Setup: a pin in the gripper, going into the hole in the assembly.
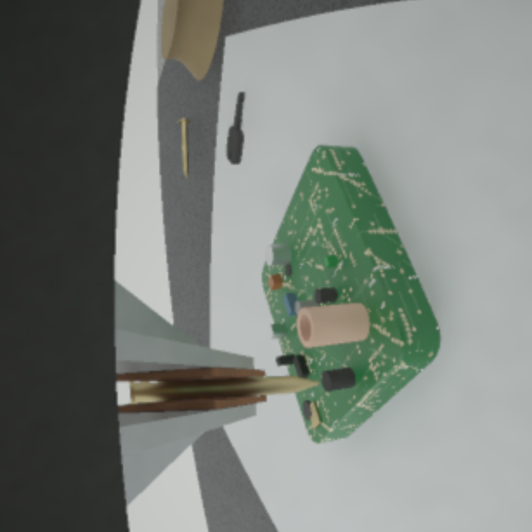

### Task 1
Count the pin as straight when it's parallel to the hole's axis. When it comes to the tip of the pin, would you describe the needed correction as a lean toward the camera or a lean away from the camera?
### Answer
Away

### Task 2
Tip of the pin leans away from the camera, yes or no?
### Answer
No

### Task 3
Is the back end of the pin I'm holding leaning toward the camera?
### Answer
No.

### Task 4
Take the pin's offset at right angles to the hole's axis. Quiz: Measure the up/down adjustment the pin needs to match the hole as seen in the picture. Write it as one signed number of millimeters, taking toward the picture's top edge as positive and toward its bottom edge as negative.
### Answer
+14.7 mm

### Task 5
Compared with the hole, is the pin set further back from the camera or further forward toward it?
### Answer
Further forward

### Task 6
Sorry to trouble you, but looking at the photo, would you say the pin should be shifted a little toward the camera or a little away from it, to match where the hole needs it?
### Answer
away

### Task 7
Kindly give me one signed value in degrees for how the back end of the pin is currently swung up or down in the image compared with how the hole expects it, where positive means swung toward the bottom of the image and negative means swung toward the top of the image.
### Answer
-6°

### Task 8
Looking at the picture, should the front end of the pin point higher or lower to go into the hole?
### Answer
higher
